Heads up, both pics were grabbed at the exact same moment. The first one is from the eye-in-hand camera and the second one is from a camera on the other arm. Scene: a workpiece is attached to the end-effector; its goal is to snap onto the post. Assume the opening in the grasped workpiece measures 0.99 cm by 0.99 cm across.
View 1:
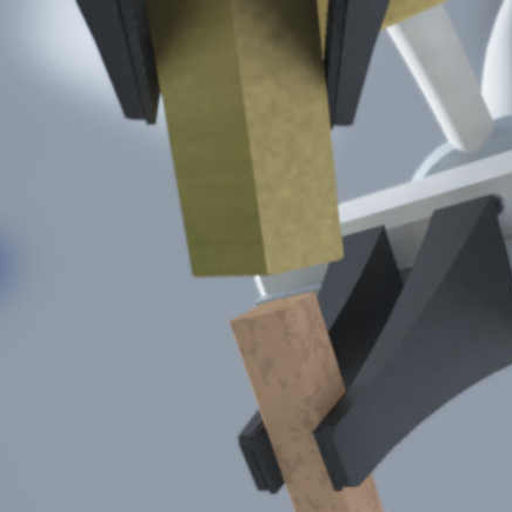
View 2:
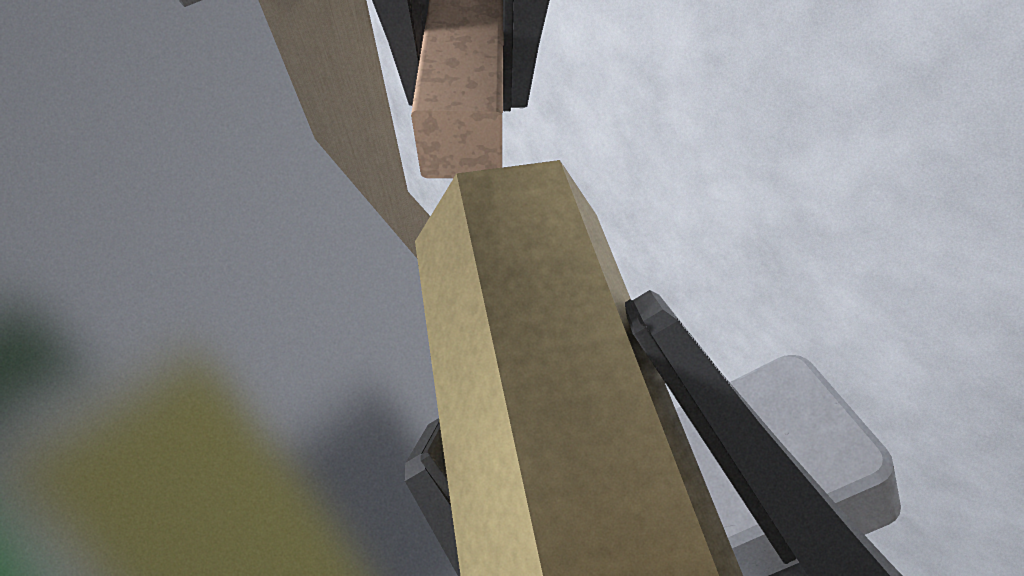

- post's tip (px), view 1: [272, 306]
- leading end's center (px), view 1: [268, 261]
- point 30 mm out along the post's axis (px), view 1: [200, 89]
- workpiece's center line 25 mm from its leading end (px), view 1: [239, 47]
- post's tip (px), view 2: [459, 147]
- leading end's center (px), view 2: [507, 225]
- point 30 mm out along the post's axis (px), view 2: [439, 405]
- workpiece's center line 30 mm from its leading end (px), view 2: [581, 498]
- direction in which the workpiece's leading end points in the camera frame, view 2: [-0.20, -0.80, 0.56]
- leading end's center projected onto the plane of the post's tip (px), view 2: [507, 184]
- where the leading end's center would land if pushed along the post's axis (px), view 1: [284, 310]
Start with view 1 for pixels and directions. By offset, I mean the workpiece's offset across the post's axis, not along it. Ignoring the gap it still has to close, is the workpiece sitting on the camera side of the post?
Yes
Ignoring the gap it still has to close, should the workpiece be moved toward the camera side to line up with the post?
No
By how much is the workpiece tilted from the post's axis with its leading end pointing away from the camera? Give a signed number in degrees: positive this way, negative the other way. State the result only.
6
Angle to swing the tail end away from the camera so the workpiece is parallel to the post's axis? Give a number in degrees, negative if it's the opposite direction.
6
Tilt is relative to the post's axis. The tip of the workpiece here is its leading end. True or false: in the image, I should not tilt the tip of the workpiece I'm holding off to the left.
True
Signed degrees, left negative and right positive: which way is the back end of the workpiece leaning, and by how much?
+10°
